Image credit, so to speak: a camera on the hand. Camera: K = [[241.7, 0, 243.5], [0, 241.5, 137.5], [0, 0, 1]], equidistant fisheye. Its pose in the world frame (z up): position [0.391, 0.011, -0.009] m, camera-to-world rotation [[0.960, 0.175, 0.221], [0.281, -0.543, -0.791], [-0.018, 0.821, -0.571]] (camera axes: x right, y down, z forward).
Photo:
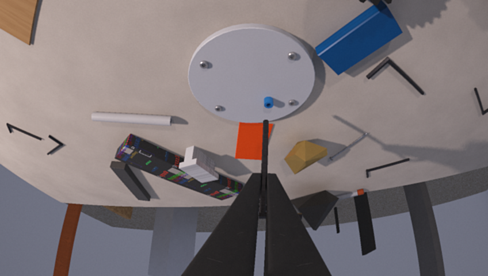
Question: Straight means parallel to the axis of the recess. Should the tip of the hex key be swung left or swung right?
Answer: It should be swung left.
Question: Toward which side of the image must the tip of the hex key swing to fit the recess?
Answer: Left
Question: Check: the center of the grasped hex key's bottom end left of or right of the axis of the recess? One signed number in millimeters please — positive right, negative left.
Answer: -2.2
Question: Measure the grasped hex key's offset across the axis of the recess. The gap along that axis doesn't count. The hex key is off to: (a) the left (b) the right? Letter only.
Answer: a
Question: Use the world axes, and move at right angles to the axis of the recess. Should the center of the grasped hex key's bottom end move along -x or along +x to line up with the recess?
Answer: +x
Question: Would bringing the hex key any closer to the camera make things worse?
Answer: Yes
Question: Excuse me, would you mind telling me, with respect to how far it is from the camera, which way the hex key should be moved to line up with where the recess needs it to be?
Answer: Farther from the camera
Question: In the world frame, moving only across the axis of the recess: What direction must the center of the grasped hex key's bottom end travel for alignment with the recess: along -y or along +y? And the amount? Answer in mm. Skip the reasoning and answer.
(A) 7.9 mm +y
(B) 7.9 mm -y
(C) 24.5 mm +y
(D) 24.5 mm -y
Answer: B
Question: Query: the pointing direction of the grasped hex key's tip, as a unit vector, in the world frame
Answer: [0.03, 0.10, -0.99]
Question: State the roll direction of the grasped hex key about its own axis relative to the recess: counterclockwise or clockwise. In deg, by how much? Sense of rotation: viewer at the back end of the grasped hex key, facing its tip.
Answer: Unclear from this view: somewhere between 21 deg clockwise and 47 deg counterclockwise. I'd look again from closer, or from another side.
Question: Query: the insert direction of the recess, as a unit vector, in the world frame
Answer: [0.00, 0.00, -1.00]
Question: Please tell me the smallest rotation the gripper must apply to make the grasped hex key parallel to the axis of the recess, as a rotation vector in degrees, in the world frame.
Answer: [-6, 1, 0]
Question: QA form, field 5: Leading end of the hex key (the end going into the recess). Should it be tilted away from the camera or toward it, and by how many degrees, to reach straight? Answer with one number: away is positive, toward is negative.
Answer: 5°
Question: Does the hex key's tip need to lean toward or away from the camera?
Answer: It needs to lean away from the camera.
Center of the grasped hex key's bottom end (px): (265, 120)
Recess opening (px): (268, 105)
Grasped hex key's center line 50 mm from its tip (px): (262, 209)
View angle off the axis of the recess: 48 deg
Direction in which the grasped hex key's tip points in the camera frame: [0.07, -0.87, 0.50]
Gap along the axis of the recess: 20.4 mm
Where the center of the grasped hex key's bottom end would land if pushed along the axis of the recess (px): (264, 94)
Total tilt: 6 deg
